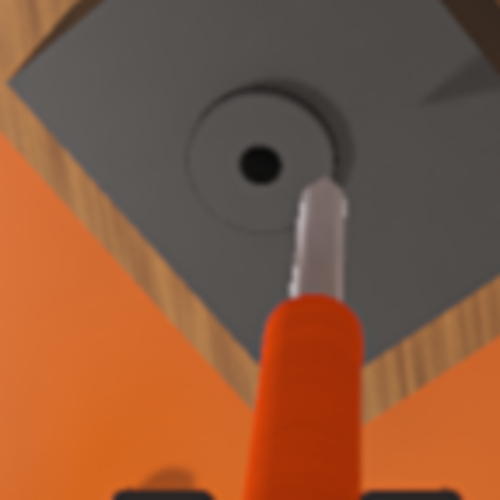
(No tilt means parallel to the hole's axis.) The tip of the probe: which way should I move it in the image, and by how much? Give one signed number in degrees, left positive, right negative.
-3°
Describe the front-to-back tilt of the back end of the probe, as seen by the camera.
Leaning toward the camera
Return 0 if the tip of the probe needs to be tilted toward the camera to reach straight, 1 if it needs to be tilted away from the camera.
0
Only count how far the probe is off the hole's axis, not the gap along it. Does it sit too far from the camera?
No.
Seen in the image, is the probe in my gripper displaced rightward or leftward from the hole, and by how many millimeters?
Rightward, 7.7 mm
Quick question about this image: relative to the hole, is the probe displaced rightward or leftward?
It's displaced rightward.
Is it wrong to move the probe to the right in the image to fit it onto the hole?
Yes
